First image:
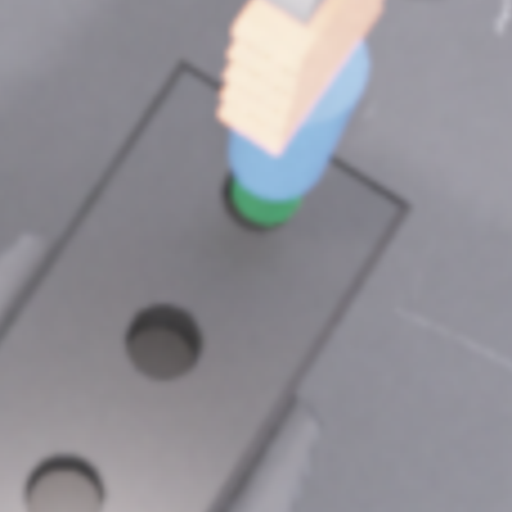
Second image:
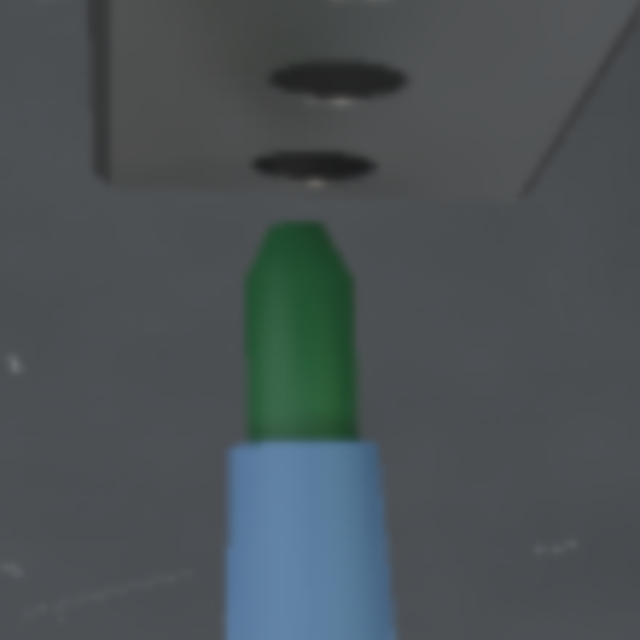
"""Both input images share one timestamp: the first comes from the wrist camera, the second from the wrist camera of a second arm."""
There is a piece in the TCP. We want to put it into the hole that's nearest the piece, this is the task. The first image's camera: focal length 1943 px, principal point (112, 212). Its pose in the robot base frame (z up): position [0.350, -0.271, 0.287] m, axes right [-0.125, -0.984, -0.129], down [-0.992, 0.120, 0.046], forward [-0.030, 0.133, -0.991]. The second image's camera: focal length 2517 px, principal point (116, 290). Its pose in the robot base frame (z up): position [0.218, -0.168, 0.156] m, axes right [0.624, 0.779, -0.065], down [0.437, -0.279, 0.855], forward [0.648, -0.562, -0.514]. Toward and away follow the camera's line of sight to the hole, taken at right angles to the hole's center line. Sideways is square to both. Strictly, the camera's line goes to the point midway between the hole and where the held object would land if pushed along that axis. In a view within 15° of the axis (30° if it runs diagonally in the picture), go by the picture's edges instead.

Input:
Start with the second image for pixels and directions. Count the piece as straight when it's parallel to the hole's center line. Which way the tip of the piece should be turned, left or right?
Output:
It should be turned to the right.
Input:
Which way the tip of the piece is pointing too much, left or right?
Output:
It points too much to the left.
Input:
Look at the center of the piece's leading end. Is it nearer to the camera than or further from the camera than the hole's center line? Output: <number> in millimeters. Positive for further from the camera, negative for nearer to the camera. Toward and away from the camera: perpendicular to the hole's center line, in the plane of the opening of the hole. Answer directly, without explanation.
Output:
-2
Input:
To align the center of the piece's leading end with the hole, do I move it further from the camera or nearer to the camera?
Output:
Further
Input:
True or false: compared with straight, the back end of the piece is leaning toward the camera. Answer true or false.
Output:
false
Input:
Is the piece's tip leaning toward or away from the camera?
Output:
It's leaning toward the camera.
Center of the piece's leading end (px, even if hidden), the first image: (264, 202)
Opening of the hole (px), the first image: (260, 194)
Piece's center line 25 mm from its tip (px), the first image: (284, 123)
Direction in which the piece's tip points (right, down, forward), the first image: [-0.01, 0.33, 0.95]
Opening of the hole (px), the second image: (314, 167)
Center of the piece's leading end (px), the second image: (296, 226)
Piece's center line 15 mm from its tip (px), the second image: (303, 432)
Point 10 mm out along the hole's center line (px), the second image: (311, 300)
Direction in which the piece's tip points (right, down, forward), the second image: [-0.02, -0.99, 0.15]
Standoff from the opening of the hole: 5 mm
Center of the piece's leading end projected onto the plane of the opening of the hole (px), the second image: (298, 160)
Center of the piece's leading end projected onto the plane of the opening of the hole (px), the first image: (260, 212)
